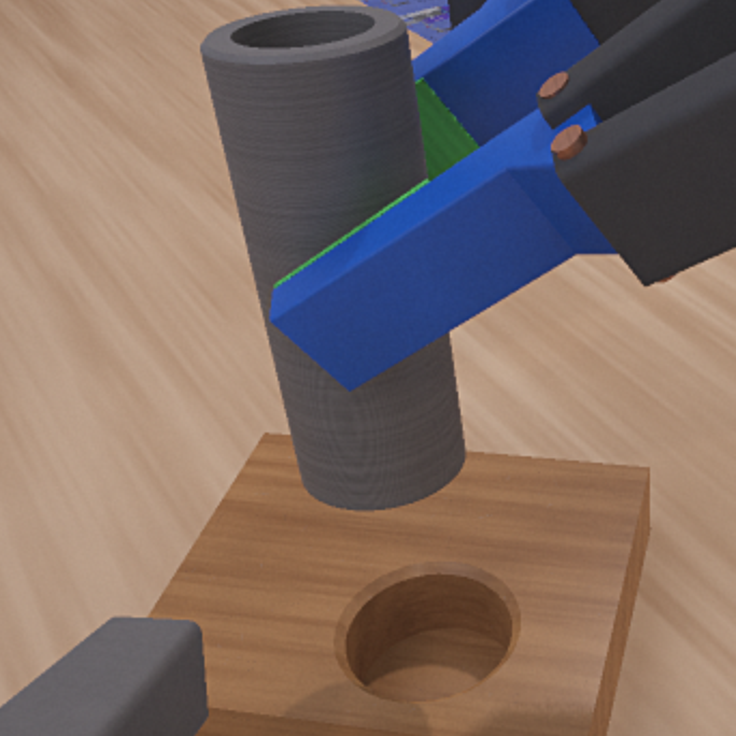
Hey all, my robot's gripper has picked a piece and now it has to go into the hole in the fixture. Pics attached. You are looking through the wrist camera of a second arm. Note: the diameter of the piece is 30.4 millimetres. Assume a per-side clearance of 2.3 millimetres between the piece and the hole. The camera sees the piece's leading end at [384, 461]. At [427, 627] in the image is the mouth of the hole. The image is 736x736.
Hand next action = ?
Tilt the piece's top 6° nearer to the camera, pivoting on its lower end. Shift the piece 2.0 mm to the right. Then guide it straight in.
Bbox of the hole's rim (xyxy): [343, 567, 511, 695]
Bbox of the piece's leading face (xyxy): [301, 417, 465, 510]
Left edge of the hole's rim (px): [343, 646]
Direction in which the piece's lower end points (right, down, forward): [0.05, 0.83, 0.55]
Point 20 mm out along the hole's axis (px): [414, 560]
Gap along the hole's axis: 45.1 mm
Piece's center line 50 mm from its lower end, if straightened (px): [335, 220]
